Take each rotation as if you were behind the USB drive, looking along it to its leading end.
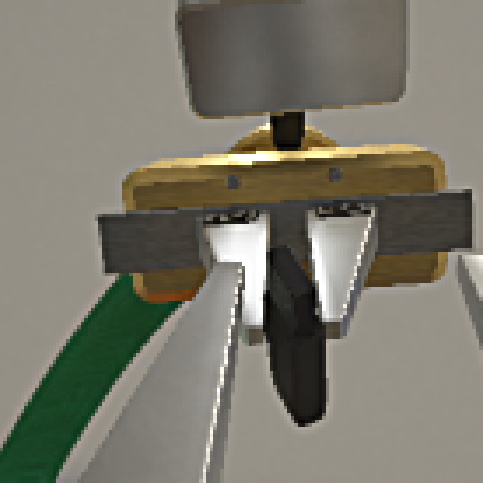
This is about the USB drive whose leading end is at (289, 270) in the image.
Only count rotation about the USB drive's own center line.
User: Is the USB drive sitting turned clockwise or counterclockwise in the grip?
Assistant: Clockwise
